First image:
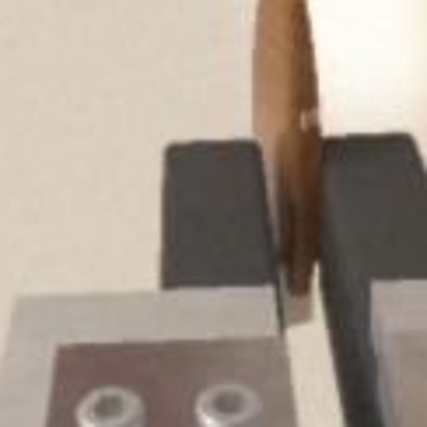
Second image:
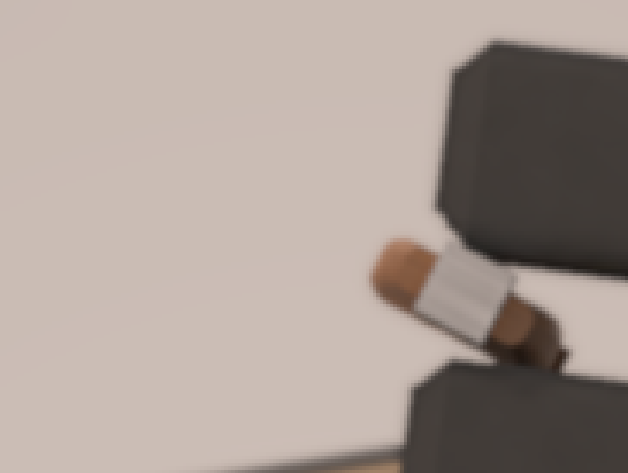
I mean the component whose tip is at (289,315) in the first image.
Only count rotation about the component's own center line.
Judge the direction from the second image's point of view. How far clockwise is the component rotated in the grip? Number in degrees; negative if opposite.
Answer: +20

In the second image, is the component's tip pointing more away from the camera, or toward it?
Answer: toward

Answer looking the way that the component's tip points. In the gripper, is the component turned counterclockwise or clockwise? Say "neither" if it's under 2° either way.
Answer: counterclockwise
